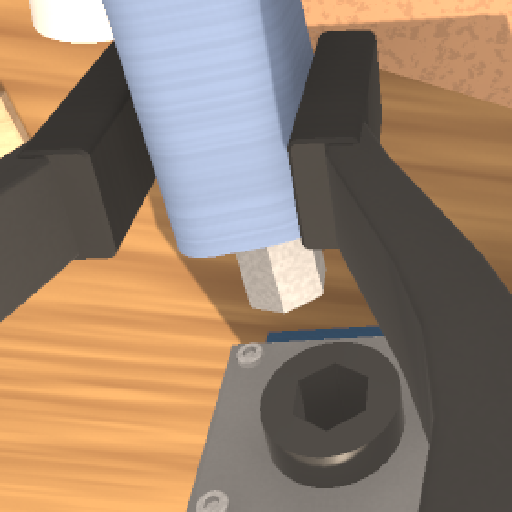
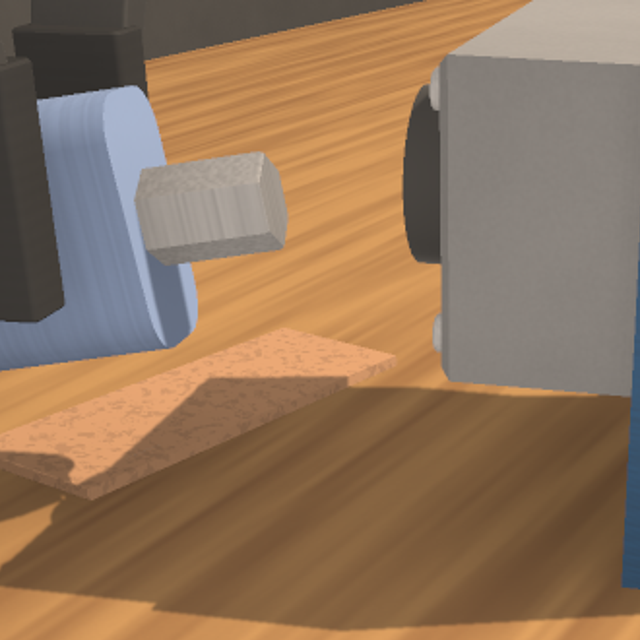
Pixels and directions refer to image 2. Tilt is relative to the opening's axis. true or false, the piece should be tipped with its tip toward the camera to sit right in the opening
true

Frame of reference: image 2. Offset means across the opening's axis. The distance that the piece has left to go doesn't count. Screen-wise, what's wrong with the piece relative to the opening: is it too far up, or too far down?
It's too far down on the screen.

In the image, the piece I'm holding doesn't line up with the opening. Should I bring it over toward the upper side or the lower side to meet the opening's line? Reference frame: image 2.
upper

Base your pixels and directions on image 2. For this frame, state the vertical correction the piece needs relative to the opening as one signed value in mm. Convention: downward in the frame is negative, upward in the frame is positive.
+5.5 mm

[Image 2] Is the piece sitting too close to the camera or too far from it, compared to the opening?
Too close

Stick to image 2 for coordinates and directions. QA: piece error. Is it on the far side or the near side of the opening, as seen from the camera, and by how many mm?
Near side, 4.0 mm

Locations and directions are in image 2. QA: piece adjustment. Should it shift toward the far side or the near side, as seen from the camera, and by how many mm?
Far side, 4.0 mm

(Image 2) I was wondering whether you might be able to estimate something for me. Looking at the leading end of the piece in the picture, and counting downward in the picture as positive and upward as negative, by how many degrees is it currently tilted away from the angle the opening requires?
-12°

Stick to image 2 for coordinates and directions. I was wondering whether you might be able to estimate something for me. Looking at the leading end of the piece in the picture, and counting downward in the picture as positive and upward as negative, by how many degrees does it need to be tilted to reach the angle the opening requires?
+12°
